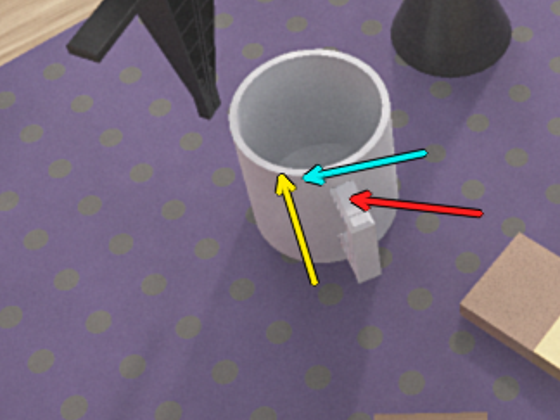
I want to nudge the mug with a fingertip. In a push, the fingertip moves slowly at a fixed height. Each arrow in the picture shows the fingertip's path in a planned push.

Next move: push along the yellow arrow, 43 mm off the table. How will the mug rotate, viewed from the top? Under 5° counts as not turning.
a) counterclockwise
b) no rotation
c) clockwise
c
